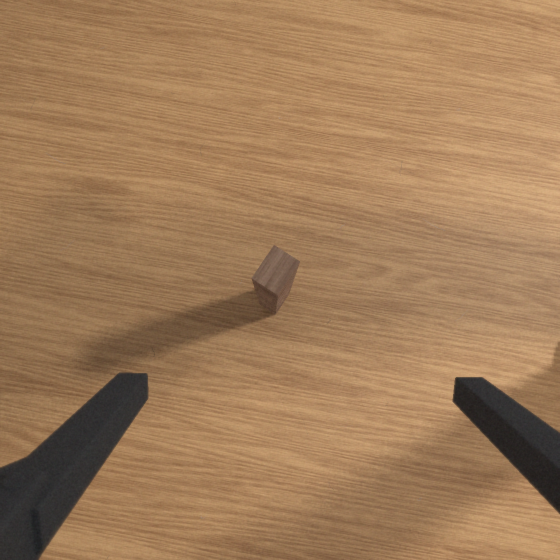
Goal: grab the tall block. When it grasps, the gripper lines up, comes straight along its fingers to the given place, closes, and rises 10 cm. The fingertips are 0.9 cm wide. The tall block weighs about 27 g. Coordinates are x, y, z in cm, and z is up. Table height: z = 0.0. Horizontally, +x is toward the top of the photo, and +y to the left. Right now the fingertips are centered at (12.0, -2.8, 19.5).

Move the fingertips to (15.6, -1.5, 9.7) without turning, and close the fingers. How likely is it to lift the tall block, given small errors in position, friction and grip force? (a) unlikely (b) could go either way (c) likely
a

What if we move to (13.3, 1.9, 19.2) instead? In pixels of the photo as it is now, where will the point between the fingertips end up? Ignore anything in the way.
(161, 346)

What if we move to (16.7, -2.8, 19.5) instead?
(300, 245)

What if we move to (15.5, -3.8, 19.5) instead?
(331, 280)

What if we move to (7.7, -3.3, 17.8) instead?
(315, 508)

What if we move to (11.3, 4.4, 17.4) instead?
(106, 401)

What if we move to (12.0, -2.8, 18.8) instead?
(300, 385)

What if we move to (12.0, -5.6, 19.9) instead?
(394, 389)
